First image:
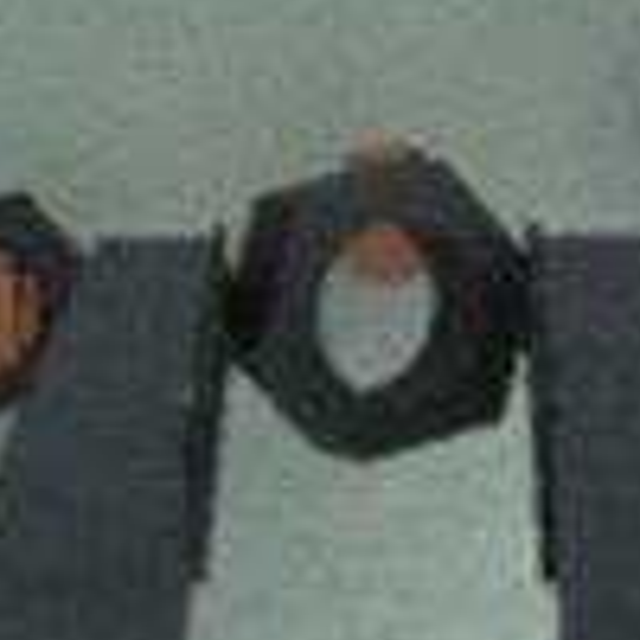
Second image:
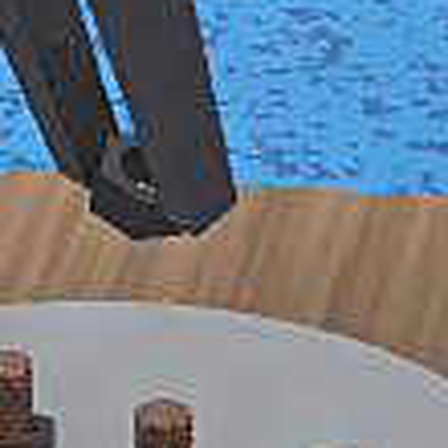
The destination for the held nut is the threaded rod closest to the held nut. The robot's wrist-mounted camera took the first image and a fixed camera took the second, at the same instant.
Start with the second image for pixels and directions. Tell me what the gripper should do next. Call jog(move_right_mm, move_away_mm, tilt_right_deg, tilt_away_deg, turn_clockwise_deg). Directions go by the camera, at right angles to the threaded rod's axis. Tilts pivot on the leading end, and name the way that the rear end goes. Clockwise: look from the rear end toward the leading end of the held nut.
jog(3.2, 0.8, -15, 17, 0)
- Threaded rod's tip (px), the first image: (389, 216)
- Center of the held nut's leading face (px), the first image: (351, 303)
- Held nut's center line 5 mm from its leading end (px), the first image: (390, 310)
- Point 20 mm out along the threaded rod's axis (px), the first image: (386, 233)
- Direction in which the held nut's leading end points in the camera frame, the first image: [-0.37, -0.07, 0.93]
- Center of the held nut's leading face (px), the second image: (139, 205)
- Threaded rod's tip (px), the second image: (163, 412)
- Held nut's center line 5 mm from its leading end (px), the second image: (149, 177)
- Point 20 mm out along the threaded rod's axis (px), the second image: (163, 278)
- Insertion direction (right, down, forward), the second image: [0.09, 0.89, 0.45]
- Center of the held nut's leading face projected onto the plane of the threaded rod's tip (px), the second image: (139, 414)
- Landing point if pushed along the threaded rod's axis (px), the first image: (361, 267)
